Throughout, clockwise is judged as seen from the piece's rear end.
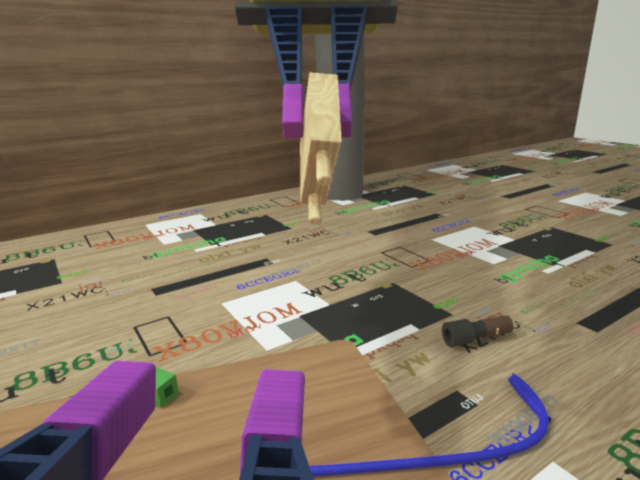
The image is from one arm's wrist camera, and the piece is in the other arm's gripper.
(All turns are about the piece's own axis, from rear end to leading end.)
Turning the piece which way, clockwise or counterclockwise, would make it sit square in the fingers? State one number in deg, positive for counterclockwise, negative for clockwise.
-8
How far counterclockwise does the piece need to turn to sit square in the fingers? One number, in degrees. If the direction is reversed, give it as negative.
-8
